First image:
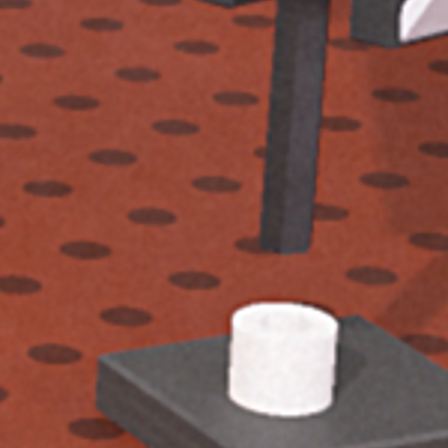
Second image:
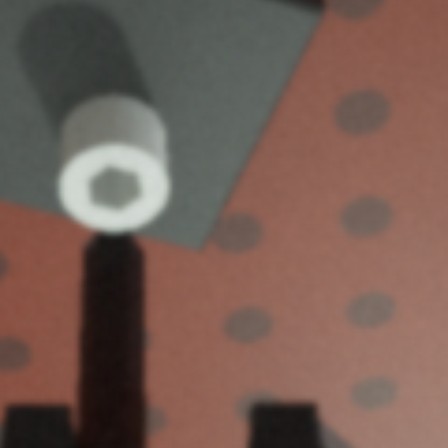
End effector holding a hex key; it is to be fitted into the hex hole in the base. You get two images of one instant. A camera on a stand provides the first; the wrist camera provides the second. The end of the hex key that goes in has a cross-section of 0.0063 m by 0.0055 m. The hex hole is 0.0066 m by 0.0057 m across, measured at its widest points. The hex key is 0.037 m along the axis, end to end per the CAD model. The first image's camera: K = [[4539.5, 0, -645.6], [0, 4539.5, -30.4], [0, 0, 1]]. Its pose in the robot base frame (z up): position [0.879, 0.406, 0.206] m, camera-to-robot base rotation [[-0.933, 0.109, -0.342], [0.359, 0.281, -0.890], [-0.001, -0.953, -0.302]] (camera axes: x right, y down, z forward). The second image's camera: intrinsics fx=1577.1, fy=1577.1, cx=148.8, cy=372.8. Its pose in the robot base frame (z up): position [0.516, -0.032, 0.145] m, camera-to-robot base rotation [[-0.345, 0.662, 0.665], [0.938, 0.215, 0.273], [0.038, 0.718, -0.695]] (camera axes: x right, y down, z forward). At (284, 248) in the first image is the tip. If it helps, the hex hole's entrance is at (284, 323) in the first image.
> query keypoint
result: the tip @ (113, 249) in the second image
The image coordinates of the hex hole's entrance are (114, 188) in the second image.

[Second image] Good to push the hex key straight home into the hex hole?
No. Swing the hex key's rear end 3 deg away from the camera, pivoting on its tip. Twist it 20 deg clockwise, as seen from its rear end. Shift the hex key 0.6 mm towards the camera. Then slide it straight in.
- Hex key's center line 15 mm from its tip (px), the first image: (294, 117)
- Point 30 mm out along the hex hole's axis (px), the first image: (301, 67)
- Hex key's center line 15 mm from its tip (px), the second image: (112, 348)
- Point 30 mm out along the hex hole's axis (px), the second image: (121, 397)
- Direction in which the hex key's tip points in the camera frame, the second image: [-0.01, -0.68, 0.74]
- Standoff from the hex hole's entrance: 9.0 mm
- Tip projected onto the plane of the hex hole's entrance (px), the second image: (111, 192)
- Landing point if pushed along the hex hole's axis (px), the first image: (279, 323)
